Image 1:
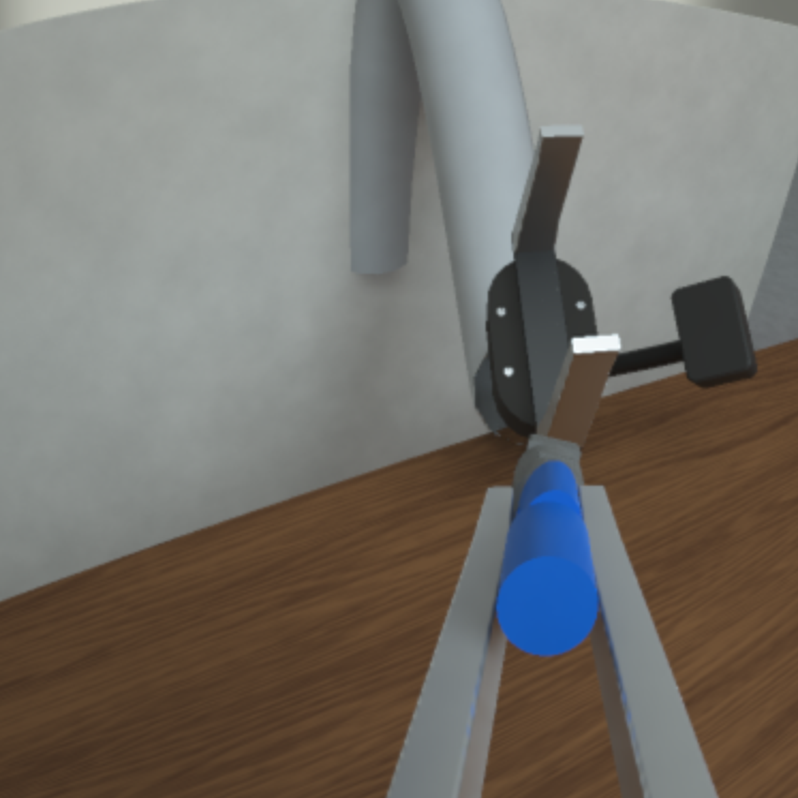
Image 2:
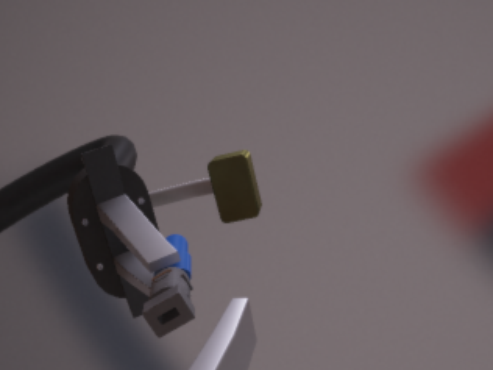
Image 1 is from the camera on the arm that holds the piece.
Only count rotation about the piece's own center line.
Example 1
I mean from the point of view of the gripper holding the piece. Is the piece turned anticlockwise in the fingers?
No
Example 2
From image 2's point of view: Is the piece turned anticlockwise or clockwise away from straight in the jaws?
Anticlockwise
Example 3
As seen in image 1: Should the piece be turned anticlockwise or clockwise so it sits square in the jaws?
Anticlockwise
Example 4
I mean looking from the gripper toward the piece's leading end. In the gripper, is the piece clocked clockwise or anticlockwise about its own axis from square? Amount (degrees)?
14° clockwise
